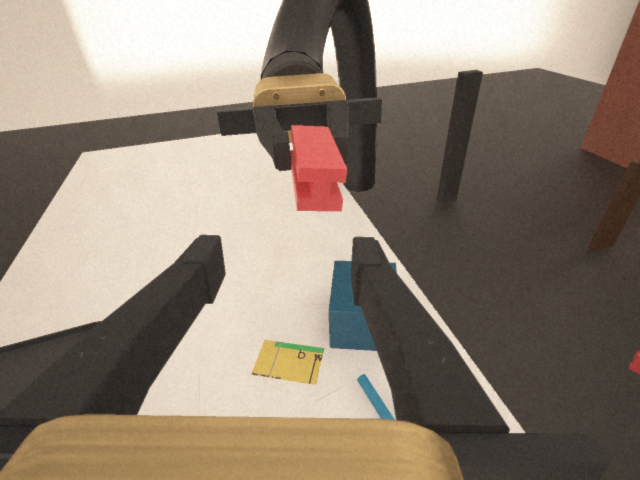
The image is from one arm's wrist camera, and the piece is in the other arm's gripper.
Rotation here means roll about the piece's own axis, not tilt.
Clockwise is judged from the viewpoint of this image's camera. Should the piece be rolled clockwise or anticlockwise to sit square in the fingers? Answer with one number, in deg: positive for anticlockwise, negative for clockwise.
7
